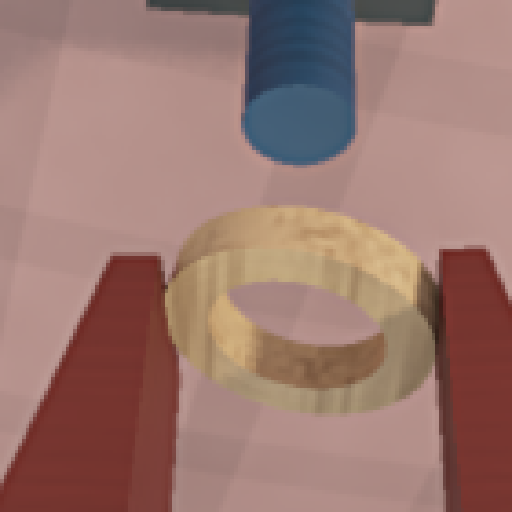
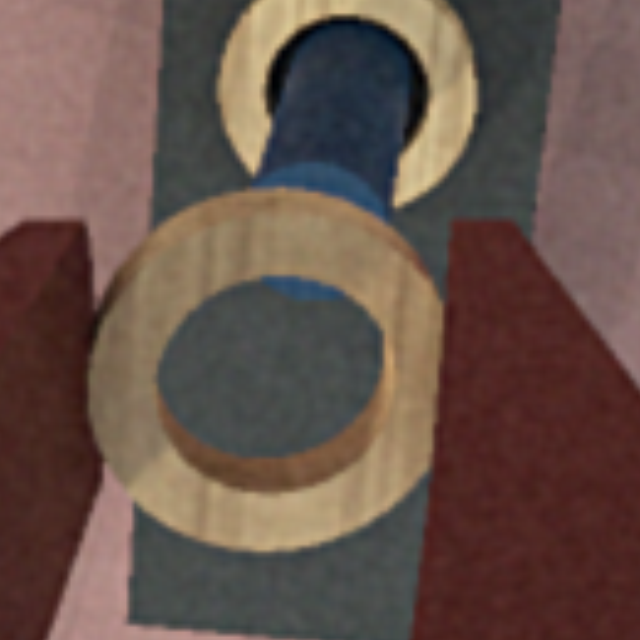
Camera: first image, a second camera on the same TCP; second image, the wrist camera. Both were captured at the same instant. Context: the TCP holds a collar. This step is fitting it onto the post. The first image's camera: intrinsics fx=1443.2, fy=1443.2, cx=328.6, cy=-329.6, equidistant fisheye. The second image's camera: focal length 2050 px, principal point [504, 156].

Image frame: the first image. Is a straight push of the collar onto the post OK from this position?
No. Tilt the collar's rear end 11° to the right, pivoting on its leading end. Then push it straight on.
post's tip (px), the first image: [299, 126]
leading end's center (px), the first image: [308, 293]
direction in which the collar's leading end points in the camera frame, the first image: [0.18, -0.44, 0.88]
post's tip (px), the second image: [313, 232]
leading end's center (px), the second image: [270, 354]
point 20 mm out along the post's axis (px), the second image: [286, 346]
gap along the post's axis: 20.7 mm
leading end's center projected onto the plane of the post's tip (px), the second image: [300, 235]
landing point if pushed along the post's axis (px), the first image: [309, 124]
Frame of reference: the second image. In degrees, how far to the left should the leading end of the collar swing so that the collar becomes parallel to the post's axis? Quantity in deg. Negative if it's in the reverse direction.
-10
